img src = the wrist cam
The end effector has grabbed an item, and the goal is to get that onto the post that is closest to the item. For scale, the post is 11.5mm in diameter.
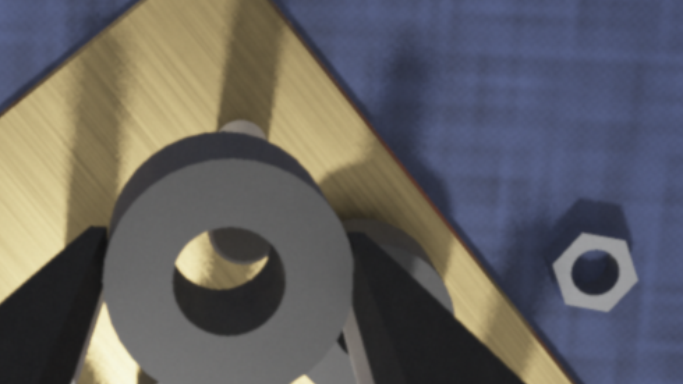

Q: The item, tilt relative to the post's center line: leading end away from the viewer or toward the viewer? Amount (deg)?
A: 0 deg
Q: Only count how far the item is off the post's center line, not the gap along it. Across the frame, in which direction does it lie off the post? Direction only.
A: left
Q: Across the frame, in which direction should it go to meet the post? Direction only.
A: right
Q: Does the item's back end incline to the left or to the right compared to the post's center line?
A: Right
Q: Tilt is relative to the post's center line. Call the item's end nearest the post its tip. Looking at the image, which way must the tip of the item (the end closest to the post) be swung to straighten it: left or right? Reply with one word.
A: right
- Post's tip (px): [243, 231]
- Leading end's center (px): [220, 240]
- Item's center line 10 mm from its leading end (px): [224, 260]
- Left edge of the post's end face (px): [212, 231]
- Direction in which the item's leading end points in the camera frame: [-0.05, -0.15, 0.99]
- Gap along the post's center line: 6.1 mm
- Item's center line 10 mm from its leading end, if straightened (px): [219, 260]
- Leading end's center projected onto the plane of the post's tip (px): [221, 229]
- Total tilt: 4 deg
